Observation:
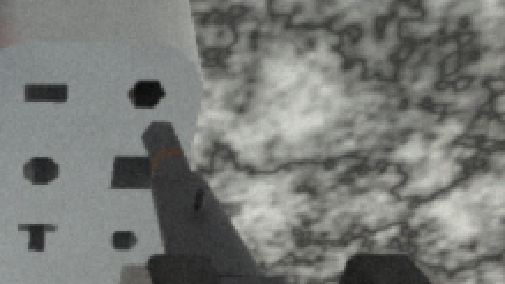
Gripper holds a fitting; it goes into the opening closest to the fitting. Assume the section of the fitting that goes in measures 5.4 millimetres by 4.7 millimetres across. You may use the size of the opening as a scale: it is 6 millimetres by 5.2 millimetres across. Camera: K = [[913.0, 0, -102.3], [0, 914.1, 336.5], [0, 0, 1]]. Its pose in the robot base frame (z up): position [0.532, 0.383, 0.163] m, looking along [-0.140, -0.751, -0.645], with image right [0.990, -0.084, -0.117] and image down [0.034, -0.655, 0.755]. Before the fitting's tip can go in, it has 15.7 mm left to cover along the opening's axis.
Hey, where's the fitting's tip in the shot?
(156, 130)
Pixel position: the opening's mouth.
(146, 94)
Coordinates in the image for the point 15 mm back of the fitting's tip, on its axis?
(178, 185)
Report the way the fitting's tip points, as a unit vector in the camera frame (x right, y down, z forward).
[0.00, -0.67, 0.74]
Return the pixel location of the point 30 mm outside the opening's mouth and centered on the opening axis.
(158, 215)
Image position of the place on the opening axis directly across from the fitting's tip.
(152, 153)
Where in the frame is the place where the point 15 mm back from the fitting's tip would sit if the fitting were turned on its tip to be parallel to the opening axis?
(163, 195)
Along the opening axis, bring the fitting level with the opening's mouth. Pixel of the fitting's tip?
(149, 71)
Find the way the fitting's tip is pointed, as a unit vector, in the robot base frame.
[-0.13, -0.11, -0.99]
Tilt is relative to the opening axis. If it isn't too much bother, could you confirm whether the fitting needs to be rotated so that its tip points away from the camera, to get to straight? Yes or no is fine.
No
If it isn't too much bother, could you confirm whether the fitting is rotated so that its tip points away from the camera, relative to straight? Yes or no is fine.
Yes
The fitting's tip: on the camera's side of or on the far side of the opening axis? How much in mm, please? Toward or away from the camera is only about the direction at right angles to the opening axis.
4.2 mm to the camera's side
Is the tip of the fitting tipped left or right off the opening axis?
Left
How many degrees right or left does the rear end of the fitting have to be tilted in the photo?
8.4° left.
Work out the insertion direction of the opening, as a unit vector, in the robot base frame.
[0.00, 0.00, -1.00]
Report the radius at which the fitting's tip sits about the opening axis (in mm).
4.3
